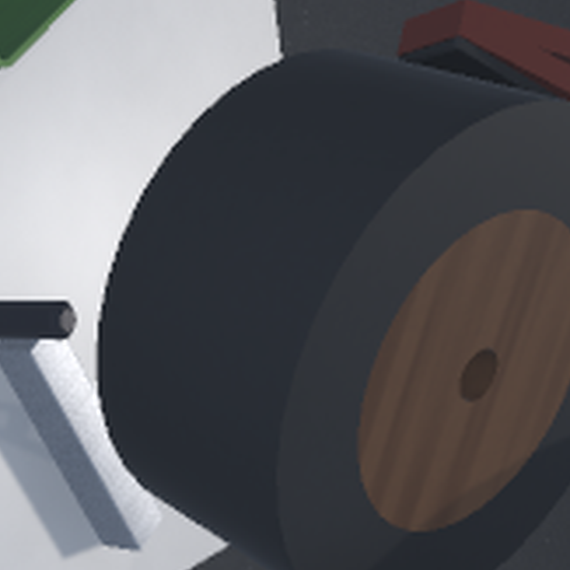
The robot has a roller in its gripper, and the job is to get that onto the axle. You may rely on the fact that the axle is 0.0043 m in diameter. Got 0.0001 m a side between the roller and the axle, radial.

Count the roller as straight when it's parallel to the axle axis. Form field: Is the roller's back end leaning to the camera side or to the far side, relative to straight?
The back end leans 7.2° to the camera side.
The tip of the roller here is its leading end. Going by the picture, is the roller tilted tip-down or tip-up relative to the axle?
tip-up
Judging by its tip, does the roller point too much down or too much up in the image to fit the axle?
up
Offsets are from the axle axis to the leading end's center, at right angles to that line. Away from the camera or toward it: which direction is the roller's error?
Toward the camera.
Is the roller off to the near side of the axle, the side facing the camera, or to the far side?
near
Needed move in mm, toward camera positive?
-1.1 mm
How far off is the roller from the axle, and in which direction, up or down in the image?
3.1 mm up
